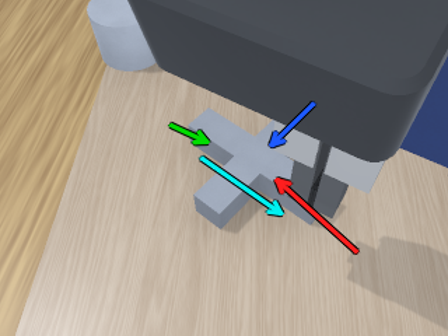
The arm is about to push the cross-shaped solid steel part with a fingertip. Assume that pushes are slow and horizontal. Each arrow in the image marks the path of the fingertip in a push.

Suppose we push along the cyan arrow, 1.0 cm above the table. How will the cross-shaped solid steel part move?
It slides, and turns counterclockwise by about 45° (seen from above).
